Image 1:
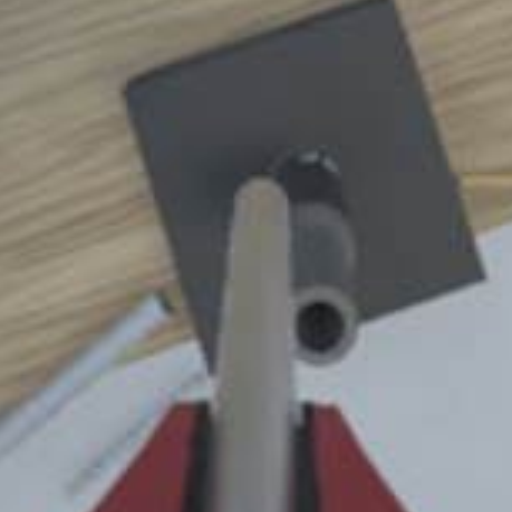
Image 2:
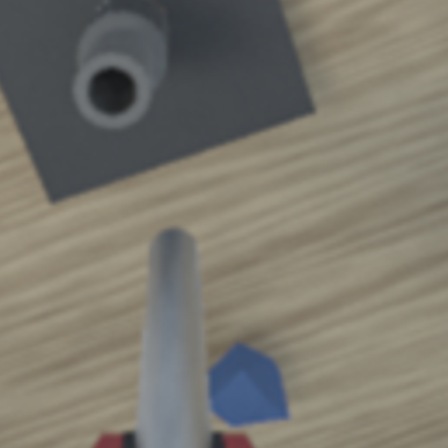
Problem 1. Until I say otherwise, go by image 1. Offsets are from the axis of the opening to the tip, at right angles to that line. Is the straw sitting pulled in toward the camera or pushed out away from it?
Pulled in toward the camera, 31.8 mm.
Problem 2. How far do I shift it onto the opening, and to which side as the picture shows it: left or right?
10.7 mm to the right
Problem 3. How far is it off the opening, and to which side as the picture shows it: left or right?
10.7 mm to the left
